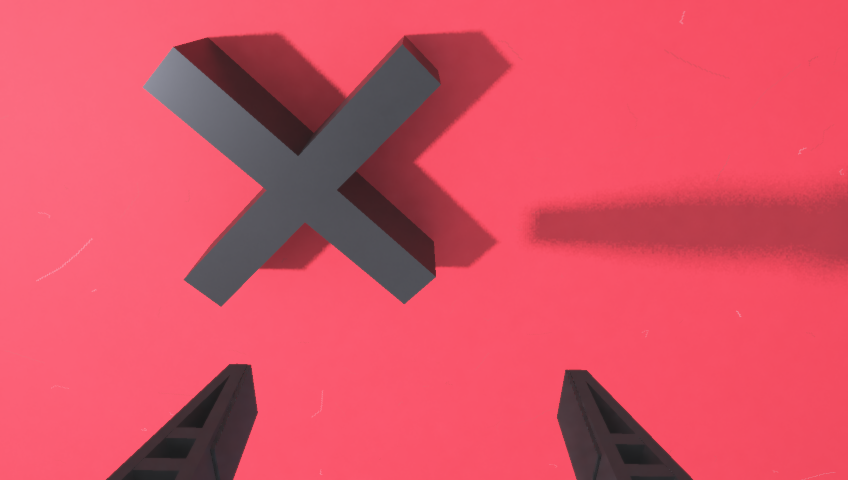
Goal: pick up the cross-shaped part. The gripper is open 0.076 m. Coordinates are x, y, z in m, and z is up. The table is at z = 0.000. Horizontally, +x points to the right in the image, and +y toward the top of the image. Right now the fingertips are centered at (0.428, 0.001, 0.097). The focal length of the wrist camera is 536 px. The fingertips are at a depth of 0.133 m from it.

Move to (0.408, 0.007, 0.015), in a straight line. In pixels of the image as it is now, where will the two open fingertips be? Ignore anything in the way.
(258, 229) and (458, 233)

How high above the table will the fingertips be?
0.015 m

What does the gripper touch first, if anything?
The cross-shaped part

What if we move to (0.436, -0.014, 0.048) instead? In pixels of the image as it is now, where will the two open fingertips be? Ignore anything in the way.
(325, 325) and (545, 329)

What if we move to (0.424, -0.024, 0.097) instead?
(253, 461) and (535, 465)

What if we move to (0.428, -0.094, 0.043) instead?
(322, 476) and (504, 478)
